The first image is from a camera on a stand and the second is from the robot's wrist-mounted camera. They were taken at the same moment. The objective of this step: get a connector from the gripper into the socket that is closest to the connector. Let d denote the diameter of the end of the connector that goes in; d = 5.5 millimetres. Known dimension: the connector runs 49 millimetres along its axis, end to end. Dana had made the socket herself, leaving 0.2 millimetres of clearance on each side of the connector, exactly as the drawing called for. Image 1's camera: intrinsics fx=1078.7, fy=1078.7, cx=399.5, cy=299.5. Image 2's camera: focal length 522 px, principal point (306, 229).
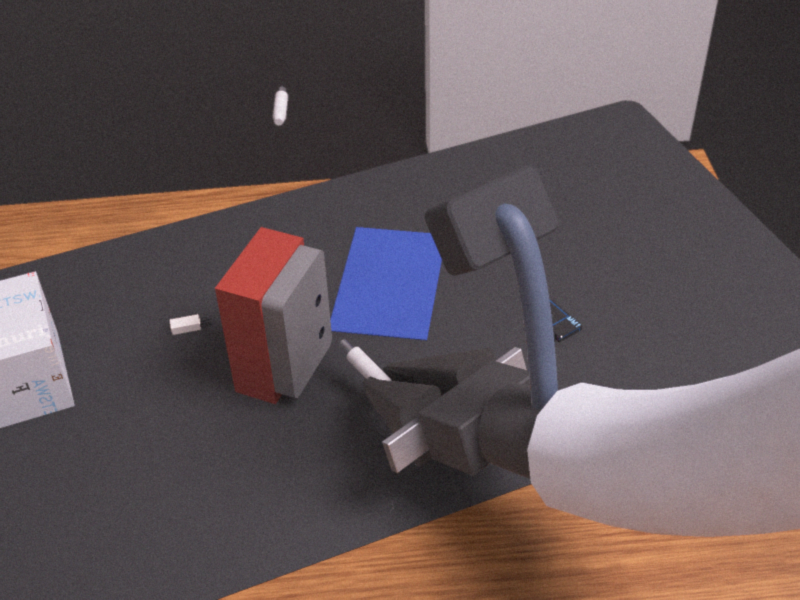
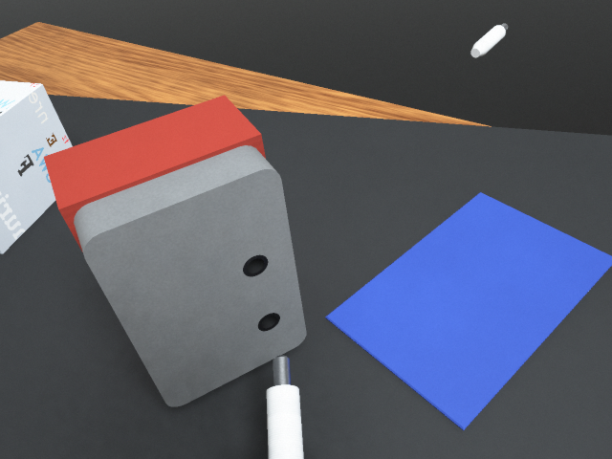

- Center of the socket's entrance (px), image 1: (321, 332)
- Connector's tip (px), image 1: (341, 341)
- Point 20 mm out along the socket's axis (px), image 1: (350, 340)
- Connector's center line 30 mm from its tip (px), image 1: (372, 372)
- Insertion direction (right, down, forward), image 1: [-0.93, -0.25, 0.28]
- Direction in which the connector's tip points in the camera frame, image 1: [-0.67, -0.64, 0.39]
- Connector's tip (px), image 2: (281, 357)
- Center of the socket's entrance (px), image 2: (269, 322)
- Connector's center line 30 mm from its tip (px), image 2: (285, 454)
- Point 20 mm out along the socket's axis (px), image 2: (295, 364)
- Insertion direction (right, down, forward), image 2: [-0.47, -0.57, 0.67]
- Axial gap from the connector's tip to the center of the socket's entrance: 15.1 mm
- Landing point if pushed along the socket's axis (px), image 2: (261, 325)
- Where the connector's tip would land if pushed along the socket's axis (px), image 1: (319, 335)
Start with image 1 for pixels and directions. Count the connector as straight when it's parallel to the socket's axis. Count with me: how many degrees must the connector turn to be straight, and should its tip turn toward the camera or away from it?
7 degrees, toward the camera.
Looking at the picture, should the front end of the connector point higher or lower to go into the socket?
lower
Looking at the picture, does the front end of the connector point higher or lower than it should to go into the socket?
higher
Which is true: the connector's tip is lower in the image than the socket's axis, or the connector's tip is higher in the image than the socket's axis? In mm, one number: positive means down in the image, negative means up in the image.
2.2
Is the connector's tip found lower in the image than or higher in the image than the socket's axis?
Lower
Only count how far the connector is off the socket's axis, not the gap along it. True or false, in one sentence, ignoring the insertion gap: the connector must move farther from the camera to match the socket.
True, it must move farther from the camera.
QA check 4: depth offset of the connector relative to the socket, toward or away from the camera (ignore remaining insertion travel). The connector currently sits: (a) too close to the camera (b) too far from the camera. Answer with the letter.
a
